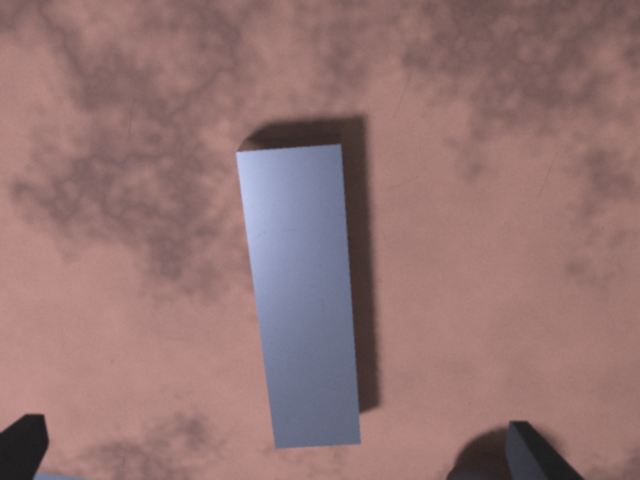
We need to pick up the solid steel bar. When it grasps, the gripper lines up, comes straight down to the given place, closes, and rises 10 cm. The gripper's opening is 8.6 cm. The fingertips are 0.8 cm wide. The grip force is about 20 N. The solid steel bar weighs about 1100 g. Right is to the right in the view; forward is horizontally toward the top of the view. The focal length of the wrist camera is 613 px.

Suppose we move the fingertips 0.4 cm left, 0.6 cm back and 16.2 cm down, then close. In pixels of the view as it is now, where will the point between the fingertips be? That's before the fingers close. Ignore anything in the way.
[297, 197]

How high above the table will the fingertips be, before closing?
1.2 cm

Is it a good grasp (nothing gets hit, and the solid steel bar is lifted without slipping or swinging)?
No

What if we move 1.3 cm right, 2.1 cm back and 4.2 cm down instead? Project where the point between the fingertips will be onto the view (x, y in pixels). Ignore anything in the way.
[340, 392]

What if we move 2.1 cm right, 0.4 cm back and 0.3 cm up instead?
[387, 462]

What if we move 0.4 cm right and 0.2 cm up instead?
[295, 437]
